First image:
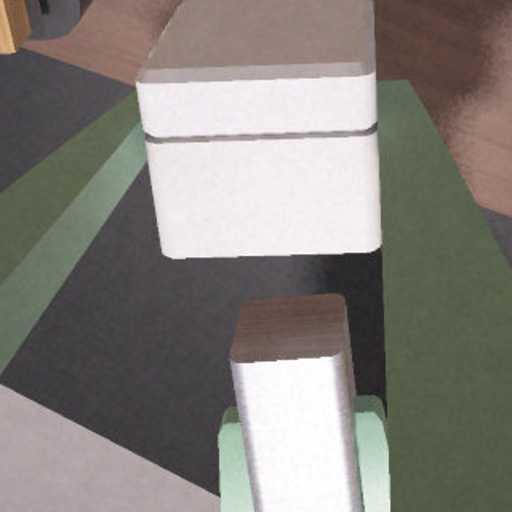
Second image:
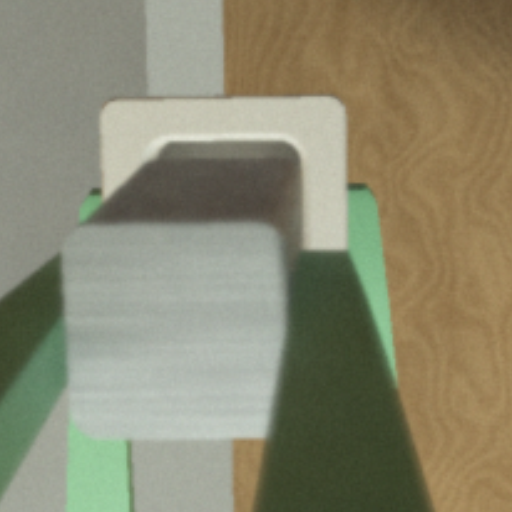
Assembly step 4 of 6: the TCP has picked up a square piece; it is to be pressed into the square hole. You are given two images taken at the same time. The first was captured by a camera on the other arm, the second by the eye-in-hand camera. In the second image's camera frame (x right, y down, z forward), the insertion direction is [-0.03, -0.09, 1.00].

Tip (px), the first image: (289, 326)
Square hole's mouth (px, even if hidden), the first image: (280, 197)
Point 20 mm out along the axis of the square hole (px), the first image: (288, 291)
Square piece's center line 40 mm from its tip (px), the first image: (313, 498)
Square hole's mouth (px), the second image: (225, 218)
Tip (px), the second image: (219, 240)
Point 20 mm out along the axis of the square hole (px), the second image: (220, 230)
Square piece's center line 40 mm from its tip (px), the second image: (181, 323)
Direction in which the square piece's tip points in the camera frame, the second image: [0.02, -0.19, 0.98]
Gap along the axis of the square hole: 28 mm
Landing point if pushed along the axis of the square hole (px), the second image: (227, 221)
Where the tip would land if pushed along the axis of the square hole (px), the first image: (278, 199)
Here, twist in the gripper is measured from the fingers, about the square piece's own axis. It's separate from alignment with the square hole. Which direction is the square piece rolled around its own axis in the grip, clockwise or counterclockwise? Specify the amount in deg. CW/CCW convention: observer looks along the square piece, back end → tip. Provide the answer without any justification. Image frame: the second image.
0°
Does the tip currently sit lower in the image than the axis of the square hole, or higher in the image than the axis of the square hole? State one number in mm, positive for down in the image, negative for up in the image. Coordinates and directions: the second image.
1
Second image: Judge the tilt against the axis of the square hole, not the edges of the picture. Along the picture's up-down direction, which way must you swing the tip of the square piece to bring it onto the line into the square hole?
Downward
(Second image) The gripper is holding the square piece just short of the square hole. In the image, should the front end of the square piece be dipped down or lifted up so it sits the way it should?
down
